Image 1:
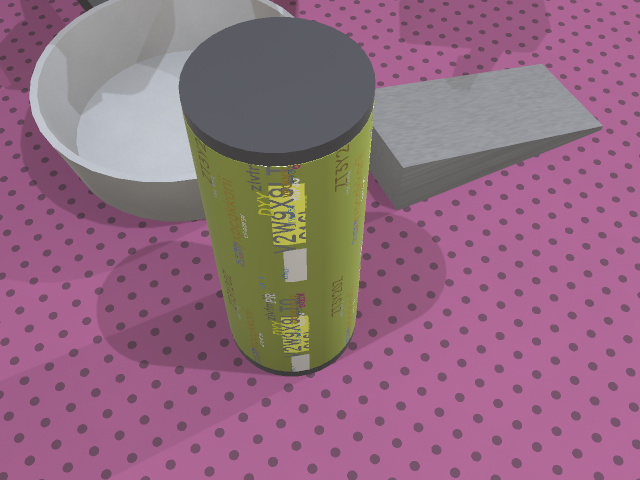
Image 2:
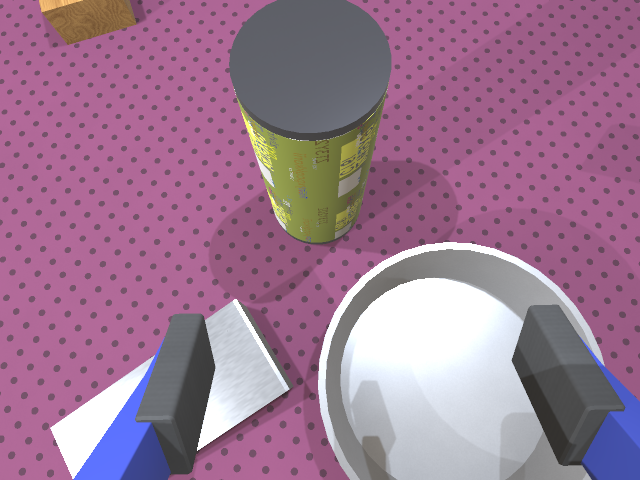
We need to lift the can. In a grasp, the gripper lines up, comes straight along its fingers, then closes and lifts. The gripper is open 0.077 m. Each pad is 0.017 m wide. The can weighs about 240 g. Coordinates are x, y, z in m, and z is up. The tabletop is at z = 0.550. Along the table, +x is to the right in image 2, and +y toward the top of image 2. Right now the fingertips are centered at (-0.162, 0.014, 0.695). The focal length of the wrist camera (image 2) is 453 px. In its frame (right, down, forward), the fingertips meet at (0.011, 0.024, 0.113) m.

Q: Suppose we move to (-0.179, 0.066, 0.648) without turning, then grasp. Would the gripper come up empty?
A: Yes.

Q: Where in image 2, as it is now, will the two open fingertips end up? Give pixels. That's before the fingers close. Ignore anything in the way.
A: (205, 210) and (407, 205)
